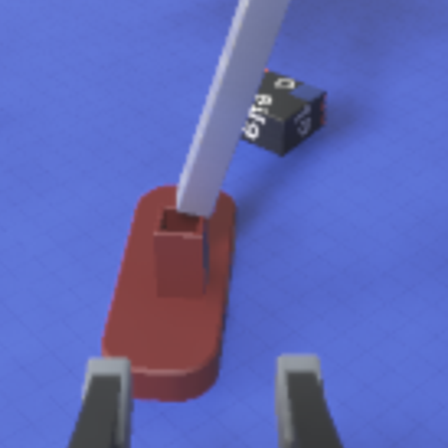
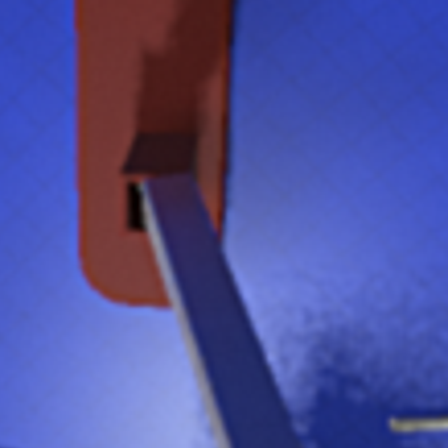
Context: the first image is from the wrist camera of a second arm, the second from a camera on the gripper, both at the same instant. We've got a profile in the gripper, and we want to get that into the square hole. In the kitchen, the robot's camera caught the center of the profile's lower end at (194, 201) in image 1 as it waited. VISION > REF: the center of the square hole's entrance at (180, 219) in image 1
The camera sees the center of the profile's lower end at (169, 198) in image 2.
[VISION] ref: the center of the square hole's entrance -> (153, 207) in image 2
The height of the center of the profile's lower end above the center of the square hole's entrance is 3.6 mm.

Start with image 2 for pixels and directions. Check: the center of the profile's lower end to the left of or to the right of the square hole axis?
right
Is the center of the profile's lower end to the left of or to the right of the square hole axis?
right
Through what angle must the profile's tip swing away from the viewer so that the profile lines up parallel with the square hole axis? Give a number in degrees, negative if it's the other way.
2
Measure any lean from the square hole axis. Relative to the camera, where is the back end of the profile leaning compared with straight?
Away from the camera
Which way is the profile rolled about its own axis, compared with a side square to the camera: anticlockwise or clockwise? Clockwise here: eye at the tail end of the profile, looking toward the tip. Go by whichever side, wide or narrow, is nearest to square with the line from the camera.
clockwise
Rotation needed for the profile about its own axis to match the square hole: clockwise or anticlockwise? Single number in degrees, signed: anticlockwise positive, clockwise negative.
-5
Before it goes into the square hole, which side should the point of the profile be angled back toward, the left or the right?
It should be angled back toward the right.
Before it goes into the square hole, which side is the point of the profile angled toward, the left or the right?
It's angled toward the left.
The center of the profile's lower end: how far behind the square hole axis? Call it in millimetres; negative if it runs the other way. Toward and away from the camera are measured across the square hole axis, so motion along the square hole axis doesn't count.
-4
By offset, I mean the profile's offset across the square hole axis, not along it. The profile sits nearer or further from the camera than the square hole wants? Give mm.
Nearer, 4 mm.
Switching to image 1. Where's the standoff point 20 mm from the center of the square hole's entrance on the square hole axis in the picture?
(178, 160)
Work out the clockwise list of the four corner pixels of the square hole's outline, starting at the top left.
(164, 207), (201, 209), (197, 231), (160, 230)
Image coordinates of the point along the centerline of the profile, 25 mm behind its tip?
(217, 135)
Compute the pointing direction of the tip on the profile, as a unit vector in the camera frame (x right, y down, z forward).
[-0.24, 0.70, 0.68]
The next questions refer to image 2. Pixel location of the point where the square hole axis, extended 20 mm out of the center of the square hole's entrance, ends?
(140, 253)
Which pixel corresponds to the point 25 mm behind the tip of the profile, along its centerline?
(194, 270)
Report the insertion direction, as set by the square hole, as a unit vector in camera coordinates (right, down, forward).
[0.00, -0.54, 0.84]
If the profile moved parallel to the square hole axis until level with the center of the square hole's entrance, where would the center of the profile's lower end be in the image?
(171, 190)
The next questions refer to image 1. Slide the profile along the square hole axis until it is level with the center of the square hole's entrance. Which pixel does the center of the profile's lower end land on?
(194, 212)
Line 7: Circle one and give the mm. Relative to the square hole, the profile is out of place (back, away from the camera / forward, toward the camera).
Back, away from the camera, 3 mm
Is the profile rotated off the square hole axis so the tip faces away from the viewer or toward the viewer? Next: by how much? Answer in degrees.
8 deg away
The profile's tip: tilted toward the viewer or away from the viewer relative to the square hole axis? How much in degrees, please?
8 deg away
